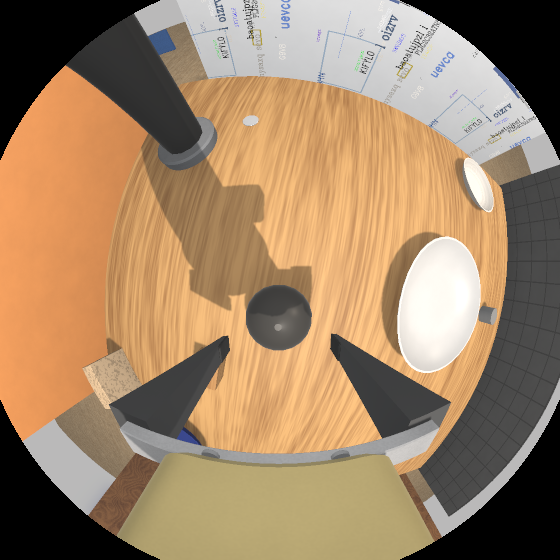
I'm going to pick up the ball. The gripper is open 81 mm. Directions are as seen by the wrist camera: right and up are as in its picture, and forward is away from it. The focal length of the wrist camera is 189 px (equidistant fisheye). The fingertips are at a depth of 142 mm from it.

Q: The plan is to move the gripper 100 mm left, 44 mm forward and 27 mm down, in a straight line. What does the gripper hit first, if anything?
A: The ball

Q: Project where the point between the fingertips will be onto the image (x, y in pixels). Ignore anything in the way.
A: (190, 348)
